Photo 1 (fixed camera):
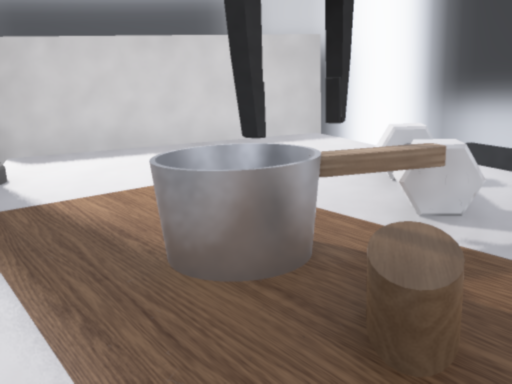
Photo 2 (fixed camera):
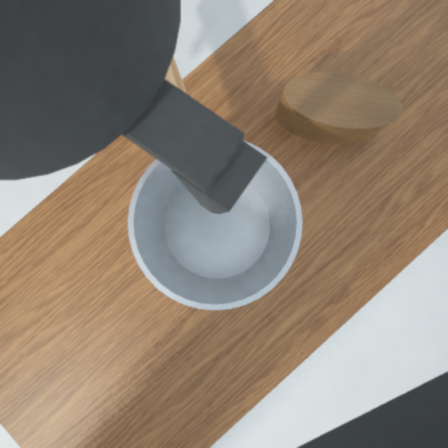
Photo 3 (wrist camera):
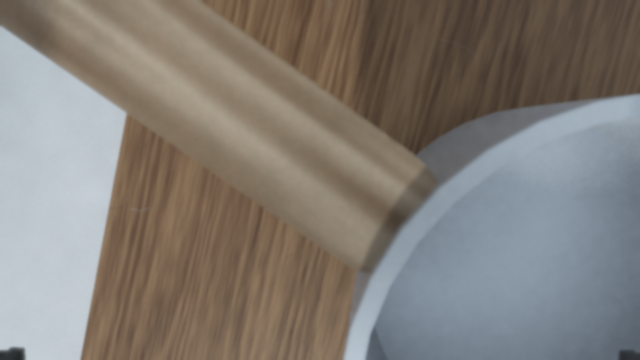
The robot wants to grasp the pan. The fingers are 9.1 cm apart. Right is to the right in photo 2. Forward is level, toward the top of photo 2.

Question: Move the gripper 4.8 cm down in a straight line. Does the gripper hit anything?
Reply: No
